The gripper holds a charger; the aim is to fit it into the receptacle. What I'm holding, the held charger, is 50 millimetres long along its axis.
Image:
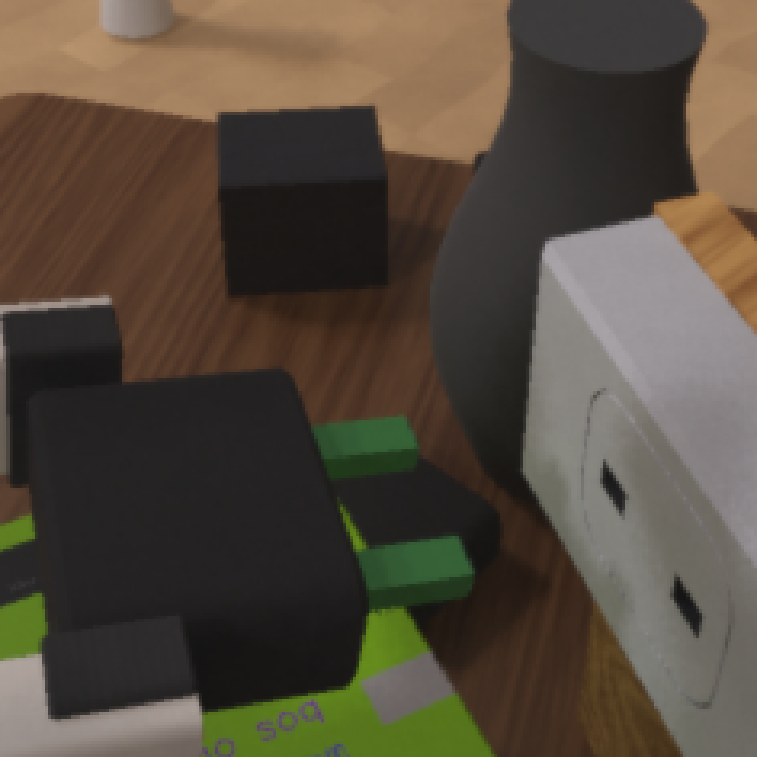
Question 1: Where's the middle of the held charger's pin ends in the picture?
[437, 500]
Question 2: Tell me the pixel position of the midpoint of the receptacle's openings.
[648, 544]
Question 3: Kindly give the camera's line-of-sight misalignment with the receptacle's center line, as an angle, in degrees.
68 degrees
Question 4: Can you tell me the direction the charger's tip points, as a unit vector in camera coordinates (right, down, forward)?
[0.94, -0.06, 0.32]
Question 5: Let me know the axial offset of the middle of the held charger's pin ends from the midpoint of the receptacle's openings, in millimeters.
31 mm
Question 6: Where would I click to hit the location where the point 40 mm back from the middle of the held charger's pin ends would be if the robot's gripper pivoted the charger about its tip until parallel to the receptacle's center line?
[131, 584]
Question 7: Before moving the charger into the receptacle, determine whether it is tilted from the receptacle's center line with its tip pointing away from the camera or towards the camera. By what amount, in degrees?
away, 5 degrees
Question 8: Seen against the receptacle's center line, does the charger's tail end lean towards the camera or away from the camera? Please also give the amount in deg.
towards, 5 degrees
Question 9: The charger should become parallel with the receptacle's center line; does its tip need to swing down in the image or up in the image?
up
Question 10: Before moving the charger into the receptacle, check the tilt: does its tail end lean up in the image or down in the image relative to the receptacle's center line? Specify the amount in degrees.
up, 7 degrees
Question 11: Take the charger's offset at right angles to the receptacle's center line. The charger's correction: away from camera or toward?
Away from the camera.
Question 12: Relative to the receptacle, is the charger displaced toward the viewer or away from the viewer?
Toward the viewer
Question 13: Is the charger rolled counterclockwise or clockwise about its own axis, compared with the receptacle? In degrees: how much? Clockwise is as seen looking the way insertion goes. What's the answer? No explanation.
counterclockwise, 1 degree
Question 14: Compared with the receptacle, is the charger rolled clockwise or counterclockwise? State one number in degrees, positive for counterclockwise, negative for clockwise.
+1
